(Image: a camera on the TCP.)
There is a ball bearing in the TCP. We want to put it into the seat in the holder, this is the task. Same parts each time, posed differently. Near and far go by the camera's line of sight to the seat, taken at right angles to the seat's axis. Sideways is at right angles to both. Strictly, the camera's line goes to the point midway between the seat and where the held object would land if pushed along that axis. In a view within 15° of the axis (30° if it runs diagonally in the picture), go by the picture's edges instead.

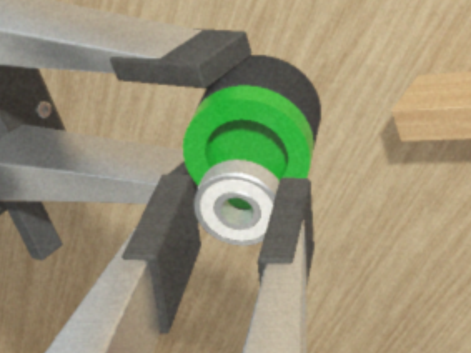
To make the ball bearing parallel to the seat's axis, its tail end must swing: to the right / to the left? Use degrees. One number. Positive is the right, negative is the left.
0

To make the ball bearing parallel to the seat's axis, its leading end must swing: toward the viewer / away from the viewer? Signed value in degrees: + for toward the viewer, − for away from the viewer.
0
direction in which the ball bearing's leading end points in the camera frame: [0.02, -0.56, 0.83]

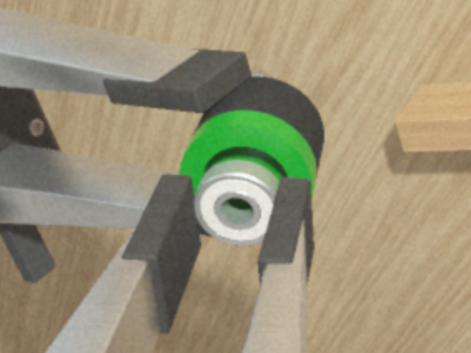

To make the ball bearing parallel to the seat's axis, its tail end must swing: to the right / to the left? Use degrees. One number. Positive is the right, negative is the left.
0

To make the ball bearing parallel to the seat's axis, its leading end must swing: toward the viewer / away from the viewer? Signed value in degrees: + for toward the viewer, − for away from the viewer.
0
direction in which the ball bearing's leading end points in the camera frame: [0.01, -0.55, 0.83]

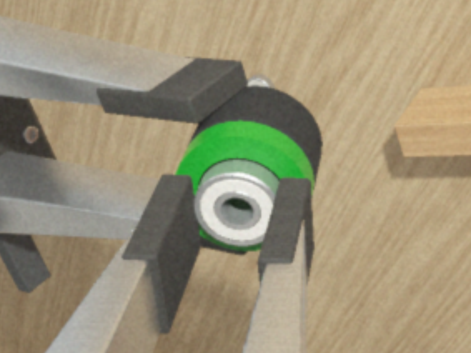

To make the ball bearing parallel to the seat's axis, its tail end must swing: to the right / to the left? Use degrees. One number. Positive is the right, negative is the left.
0

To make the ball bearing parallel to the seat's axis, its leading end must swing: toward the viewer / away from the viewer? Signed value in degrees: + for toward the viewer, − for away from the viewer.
0
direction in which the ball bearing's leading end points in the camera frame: [0.01, -0.55, 0.83]

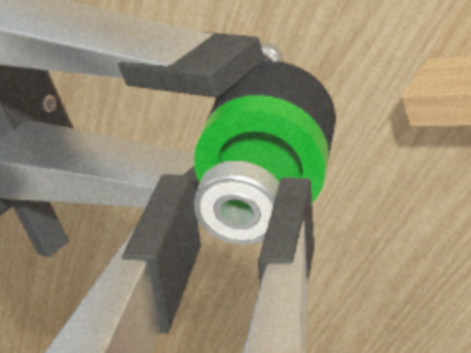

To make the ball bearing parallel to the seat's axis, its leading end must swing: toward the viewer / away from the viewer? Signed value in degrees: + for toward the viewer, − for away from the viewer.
-2
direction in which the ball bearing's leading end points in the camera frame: [0.03, -0.62, 0.79]

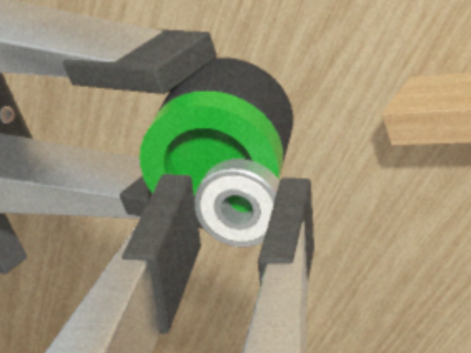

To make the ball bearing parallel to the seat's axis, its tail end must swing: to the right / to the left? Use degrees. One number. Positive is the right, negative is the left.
4

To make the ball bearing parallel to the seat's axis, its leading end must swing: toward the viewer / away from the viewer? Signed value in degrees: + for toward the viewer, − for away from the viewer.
5
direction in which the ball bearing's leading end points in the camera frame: [0.05, -0.45, 0.89]

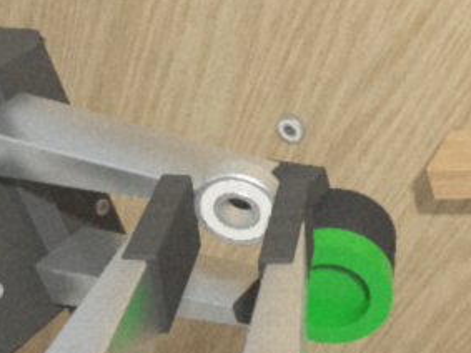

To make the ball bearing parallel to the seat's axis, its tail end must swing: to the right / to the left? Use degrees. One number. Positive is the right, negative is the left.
1

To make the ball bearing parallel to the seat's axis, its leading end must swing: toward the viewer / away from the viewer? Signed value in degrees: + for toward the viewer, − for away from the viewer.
-2
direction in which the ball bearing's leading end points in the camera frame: [0.05, -0.58, 0.81]

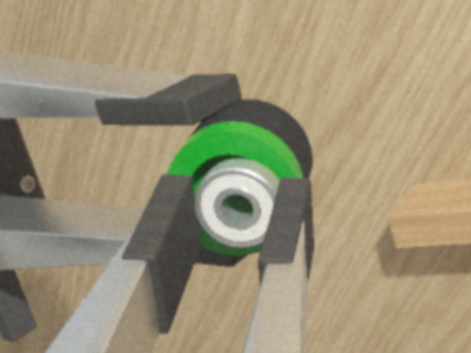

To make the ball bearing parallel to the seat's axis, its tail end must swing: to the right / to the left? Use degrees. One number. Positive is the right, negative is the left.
2

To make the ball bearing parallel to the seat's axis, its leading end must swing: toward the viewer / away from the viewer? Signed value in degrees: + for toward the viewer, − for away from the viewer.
-2
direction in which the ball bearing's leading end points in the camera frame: [0.05, -0.42, 0.91]

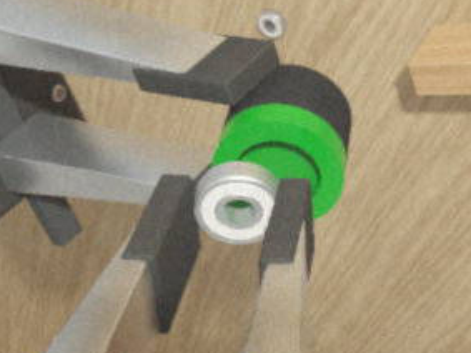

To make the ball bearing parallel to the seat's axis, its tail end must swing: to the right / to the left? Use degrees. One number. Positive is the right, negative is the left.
-7

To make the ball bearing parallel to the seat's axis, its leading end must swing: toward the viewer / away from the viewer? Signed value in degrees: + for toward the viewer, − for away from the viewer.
3
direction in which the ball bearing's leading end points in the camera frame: [-0.12, -0.63, 0.77]
